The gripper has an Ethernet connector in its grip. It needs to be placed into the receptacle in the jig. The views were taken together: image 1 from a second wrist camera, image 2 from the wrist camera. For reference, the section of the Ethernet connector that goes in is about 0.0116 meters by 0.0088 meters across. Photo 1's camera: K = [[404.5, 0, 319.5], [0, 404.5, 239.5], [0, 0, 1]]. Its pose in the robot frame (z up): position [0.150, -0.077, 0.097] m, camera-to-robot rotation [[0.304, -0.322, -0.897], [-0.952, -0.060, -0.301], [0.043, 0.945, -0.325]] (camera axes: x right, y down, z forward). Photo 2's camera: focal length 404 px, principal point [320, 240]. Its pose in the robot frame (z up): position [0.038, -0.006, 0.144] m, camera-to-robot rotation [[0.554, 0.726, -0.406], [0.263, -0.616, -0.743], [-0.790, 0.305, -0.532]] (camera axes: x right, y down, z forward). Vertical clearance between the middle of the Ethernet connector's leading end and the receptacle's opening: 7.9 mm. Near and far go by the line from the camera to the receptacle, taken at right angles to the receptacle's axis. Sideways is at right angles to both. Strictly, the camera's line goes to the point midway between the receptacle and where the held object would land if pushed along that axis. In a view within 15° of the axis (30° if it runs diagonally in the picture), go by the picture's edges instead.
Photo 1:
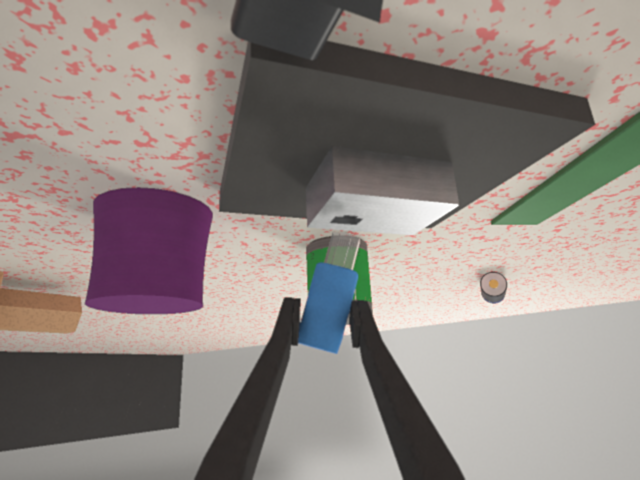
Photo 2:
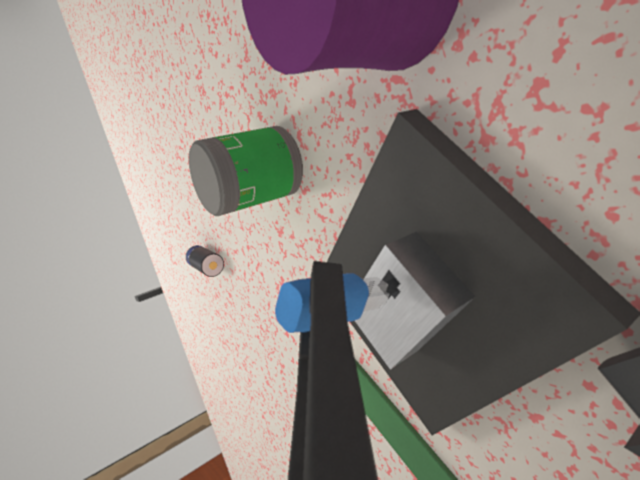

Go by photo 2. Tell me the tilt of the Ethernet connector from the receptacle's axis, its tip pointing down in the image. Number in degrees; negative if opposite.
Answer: 12

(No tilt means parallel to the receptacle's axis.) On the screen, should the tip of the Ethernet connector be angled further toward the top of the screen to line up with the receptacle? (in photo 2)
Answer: Yes

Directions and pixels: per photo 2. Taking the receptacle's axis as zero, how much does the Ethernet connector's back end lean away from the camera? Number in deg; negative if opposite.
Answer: -14

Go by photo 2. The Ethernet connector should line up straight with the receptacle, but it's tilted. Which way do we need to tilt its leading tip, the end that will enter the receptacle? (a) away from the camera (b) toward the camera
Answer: b

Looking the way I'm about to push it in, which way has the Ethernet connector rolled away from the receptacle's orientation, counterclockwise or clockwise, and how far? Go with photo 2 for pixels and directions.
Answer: Counterclockwise, 23°.

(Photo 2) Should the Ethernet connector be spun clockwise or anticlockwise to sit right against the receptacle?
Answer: clockwise

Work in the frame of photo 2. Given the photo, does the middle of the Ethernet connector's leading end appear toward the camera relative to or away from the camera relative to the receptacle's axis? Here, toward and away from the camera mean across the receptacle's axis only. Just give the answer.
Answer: Toward

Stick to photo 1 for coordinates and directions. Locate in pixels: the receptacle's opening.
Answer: [346, 220]

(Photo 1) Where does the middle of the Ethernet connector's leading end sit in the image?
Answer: [346, 236]

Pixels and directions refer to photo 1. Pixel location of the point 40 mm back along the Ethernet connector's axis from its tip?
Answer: [322, 328]

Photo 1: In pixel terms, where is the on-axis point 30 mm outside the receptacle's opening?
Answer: [351, 288]

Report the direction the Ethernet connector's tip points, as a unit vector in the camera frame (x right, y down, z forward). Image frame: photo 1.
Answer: [0.26, -0.92, 0.28]

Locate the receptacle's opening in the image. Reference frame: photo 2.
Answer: [388, 284]

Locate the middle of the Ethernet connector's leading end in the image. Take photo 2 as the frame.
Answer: [378, 292]

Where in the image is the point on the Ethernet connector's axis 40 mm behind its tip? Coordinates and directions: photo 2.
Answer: [305, 304]

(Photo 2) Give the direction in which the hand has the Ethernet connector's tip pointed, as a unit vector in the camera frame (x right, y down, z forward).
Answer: [0.75, -0.02, 0.66]

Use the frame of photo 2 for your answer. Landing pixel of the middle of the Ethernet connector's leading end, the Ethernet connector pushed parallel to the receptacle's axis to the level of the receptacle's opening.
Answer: [391, 285]

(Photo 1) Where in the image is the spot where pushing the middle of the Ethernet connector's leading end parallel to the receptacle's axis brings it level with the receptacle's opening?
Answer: [345, 219]
